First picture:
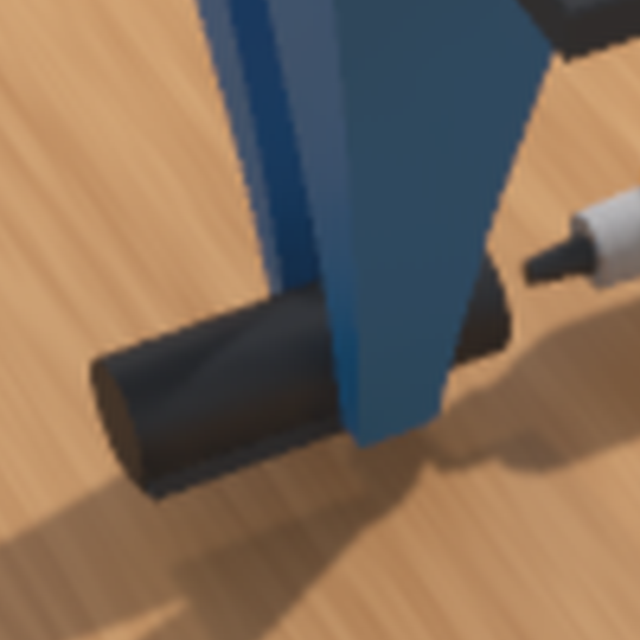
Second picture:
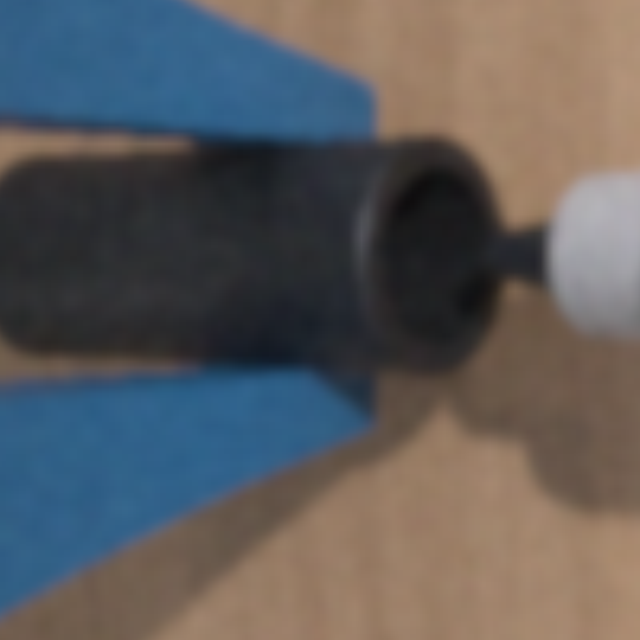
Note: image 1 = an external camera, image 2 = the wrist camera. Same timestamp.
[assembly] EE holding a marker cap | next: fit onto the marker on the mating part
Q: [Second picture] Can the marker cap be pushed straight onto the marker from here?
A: Yes. It's lined up and straight, so push it straight on.

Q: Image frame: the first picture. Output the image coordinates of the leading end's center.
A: x=484, y=289

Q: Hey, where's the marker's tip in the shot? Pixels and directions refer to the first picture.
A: x=526, y=274

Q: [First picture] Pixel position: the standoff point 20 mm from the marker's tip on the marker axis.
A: x=372, y=329

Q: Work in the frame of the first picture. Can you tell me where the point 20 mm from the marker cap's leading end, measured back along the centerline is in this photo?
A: x=328, y=345

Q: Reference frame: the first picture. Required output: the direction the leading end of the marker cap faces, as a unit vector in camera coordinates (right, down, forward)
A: [0.88, -0.31, 0.36]

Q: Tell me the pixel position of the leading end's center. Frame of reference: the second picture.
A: x=439, y=255

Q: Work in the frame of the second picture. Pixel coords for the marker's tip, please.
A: x=501, y=255

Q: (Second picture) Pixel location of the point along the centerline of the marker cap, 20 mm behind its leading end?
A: x=243, y=255

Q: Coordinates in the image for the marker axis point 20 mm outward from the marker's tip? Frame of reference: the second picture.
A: x=294, y=255

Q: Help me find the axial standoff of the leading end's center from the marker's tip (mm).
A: 5.6

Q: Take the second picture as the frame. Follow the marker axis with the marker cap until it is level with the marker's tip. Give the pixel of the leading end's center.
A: x=501, y=255

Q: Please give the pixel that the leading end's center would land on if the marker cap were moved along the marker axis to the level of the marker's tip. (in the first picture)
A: x=526, y=274
